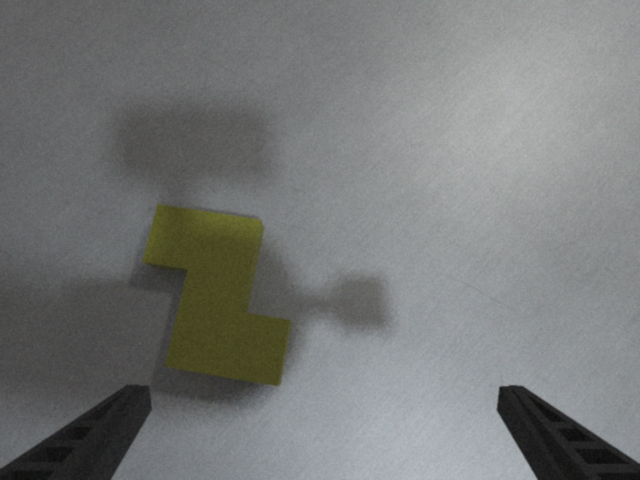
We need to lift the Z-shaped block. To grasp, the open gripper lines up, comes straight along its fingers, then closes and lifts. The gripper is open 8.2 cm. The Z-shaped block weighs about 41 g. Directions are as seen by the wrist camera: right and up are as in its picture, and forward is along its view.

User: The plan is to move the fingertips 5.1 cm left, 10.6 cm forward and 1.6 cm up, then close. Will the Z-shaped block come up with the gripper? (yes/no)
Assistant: yes

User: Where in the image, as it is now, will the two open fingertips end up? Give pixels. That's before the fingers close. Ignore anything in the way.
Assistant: (129, 284) and (301, 285)

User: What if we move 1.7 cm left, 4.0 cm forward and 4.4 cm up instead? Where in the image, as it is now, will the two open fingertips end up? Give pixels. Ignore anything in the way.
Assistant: (146, 220) and (396, 220)

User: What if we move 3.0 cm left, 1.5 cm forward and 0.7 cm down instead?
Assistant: (60, 401) and (362, 401)

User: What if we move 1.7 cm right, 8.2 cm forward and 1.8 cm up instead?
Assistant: (265, 285) and (460, 285)

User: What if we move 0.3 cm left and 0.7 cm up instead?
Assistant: (139, 369) and (484, 369)

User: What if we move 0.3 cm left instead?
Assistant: (137, 396) and (482, 397)

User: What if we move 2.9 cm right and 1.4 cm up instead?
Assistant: (271, 339) and (618, 339)
